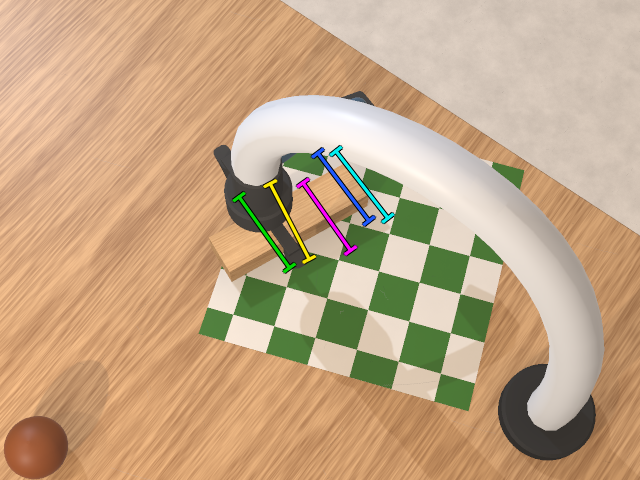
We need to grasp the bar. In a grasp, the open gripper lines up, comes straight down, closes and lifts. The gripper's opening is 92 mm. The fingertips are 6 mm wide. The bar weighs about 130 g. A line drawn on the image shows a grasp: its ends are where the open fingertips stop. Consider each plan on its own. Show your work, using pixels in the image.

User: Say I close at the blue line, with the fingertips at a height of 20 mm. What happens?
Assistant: Open fingertips: [317, 153] and [368, 220]
Way in: clear.
The fingers overlap it by 11 mm from their tips.
Width at the pads: 42 mm
Once gripped, the pads press on it head-on.
Weight: about 130 g
Center of mass: [289, 221], 66 mm horizontally from the middle of where it's gripped
The pads can hold that.
Answer: It's held firmly, and lifts cleanly.

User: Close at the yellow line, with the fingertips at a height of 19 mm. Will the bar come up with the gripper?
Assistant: Open fingertips: [270, 183] and [309, 259]
Way in: clear.
The fingers overlap it by 12 mm from their tips.
Width at the pads: 42 mm
Once gripped, the pads press on it about 5° from head-on.
Weight: about 130 g
Center of mass: [289, 221], 2 mm horizontally from the middle of where it's gripped
The pads can hold that.
Answer: Yes
